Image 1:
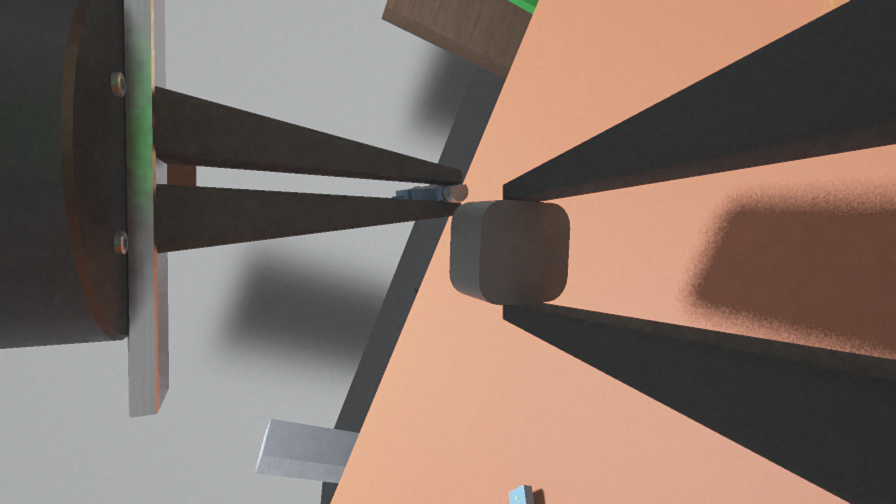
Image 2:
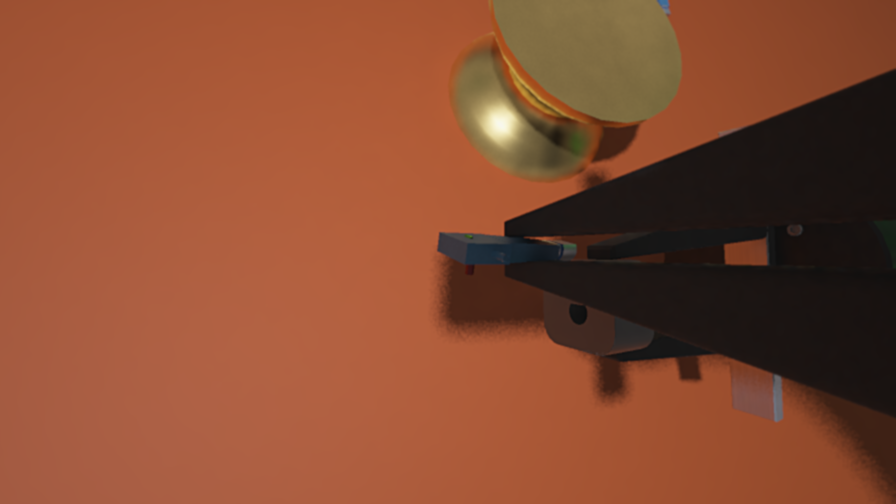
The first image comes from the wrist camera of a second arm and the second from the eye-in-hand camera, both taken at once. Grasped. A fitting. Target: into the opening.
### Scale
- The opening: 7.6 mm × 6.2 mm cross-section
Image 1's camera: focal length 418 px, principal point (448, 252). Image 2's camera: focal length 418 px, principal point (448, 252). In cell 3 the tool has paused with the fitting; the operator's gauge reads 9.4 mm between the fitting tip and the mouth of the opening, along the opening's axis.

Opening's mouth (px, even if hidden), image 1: (490, 255)
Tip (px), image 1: (459, 191)
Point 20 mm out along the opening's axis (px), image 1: (458, 250)
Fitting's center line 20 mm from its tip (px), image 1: (432, 193)
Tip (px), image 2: (568, 249)
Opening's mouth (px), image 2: (578, 312)
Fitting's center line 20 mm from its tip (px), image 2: (510, 248)
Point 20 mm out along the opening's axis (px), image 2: (525, 318)
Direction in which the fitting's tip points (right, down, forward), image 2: [0.88, 0.01, 0.48]
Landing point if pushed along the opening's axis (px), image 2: (592, 248)
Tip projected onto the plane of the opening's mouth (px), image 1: (475, 189)
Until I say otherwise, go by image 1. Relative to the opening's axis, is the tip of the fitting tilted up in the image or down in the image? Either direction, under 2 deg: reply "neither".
neither
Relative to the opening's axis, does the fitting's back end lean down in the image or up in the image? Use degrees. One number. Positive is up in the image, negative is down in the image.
+1
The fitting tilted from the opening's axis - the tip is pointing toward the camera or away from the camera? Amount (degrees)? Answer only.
1 deg away
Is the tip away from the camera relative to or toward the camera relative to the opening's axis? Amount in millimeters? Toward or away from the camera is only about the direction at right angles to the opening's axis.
6 mm toward
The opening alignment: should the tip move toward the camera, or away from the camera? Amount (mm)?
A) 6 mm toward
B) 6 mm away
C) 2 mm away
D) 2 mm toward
B
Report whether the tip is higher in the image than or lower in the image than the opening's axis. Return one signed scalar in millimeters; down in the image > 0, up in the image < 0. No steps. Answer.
-19
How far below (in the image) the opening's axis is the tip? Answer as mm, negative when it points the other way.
-19
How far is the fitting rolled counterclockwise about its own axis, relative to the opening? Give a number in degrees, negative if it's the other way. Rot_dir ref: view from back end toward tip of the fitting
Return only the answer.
-12
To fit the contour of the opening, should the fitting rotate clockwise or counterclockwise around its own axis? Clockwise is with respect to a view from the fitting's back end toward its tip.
Counterclockwise
